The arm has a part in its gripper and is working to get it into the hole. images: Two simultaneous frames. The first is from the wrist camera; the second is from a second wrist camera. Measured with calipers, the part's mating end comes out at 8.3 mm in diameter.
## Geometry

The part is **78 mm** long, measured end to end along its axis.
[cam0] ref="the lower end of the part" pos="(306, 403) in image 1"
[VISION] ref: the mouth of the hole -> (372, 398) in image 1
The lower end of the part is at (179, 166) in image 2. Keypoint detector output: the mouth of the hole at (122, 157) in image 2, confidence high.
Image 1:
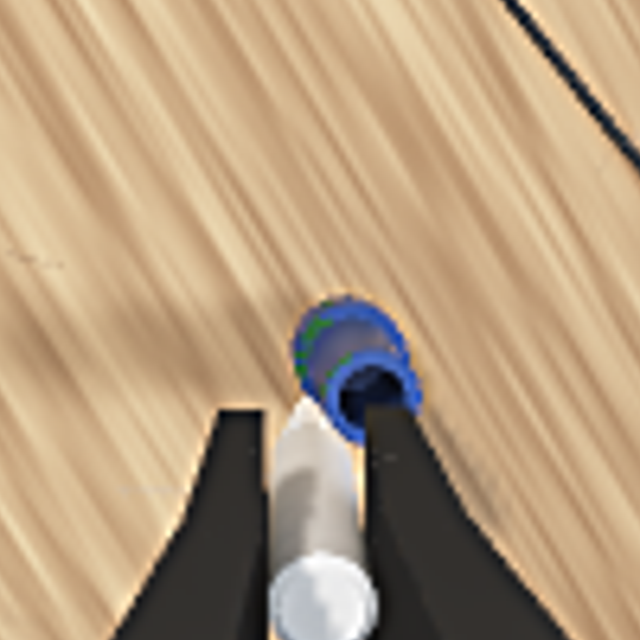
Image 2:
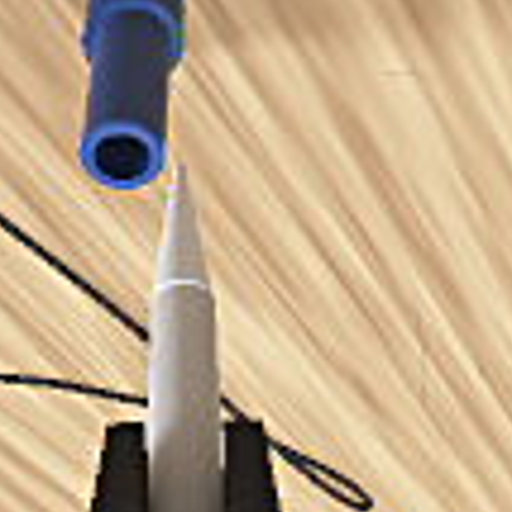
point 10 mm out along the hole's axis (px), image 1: (380, 414)
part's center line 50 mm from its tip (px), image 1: (314, 511)
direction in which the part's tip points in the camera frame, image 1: [0.02, -0.16, 0.99]
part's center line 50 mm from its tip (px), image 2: (185, 420)
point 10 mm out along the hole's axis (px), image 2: (118, 200)
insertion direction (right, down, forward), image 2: [0.07, -0.78, 0.62]
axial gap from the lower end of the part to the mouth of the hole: 2.3 mm
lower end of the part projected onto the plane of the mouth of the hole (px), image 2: (180, 156)
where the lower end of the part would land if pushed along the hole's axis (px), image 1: (305, 400)

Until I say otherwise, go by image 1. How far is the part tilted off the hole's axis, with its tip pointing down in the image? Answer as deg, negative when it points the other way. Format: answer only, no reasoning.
-1

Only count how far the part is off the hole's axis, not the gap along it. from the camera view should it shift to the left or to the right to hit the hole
to the right

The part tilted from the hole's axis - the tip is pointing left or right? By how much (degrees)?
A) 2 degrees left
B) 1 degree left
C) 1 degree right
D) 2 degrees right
D

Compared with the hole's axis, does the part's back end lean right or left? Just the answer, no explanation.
left
